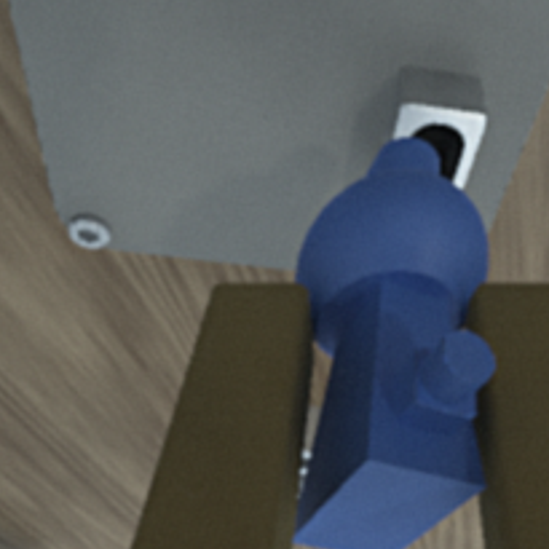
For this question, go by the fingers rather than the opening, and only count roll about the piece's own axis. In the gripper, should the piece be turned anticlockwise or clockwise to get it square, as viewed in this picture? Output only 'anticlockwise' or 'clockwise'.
anticlockwise
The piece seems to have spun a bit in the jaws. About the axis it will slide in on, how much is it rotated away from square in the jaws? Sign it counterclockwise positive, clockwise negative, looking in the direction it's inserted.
-24.0°
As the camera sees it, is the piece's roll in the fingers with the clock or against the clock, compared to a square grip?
with the clock
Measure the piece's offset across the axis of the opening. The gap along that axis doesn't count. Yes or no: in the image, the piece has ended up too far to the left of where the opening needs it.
Yes
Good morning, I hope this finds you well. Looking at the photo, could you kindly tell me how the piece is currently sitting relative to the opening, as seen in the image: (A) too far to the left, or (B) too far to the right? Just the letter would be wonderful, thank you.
A
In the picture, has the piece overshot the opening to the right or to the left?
It has overshot to the left.
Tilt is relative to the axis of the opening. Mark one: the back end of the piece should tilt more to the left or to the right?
right
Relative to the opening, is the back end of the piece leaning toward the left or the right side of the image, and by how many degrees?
Toward the left side, 2.6 degrees
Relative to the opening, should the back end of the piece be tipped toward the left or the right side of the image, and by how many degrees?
Toward the right side, 2.6 degrees
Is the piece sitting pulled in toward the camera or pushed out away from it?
Pulled in toward the camera, 5.9 mm.
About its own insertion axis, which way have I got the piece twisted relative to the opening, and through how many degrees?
Clockwise, through 13.4 degrees.
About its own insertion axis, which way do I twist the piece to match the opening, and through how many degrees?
Counterclockwise, through 13.4 degrees.
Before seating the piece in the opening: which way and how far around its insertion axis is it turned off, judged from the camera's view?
clockwise 13.4°
